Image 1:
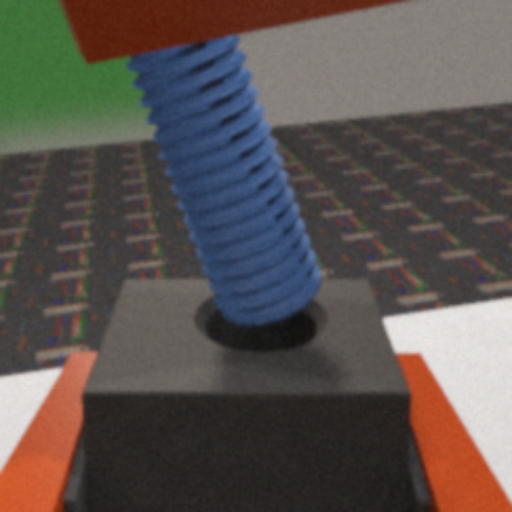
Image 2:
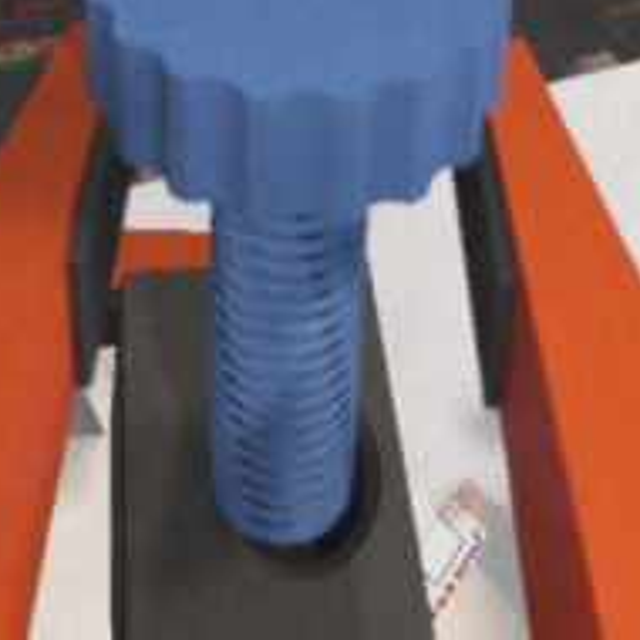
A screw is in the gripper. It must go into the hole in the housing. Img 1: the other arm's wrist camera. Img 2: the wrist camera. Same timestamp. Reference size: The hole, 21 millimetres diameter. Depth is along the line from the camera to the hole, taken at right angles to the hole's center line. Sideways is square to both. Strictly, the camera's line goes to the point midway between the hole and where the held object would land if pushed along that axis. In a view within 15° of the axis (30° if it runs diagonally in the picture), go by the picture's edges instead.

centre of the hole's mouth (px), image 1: (261, 316)
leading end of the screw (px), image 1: (271, 295)
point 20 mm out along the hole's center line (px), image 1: (261, 214)
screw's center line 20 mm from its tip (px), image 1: (236, 198)
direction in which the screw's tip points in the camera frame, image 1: [0.32, 0.92, 0.23]
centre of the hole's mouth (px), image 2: (295, 468)
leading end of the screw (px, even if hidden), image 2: (281, 472)
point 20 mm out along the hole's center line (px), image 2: (314, 416)
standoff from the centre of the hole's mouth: 5.5 mm
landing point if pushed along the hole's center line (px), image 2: (277, 485)
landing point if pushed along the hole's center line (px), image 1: (271, 323)
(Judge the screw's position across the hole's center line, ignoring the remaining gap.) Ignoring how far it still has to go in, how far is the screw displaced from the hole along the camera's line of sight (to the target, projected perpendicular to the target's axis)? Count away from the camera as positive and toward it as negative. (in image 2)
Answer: -3.0 mm
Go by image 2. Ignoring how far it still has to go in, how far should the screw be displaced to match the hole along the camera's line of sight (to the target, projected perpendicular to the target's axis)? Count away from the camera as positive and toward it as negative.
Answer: +3.0 mm
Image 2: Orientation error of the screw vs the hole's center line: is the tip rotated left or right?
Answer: right
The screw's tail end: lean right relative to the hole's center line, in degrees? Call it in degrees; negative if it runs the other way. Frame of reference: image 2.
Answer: -12
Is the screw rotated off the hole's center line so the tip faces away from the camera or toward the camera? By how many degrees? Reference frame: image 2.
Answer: toward, 14°
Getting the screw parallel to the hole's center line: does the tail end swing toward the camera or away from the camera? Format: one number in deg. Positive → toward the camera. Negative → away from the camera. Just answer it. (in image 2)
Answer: 14
